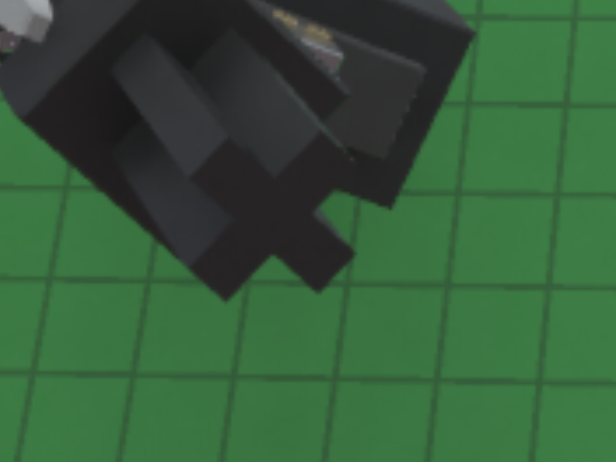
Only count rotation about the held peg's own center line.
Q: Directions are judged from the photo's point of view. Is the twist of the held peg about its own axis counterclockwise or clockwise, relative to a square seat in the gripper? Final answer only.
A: Clockwise
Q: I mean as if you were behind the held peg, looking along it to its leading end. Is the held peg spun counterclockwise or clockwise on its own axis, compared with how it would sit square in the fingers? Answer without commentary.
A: Counterclockwise
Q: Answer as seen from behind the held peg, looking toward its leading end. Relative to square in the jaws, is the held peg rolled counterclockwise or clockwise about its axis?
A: Counterclockwise
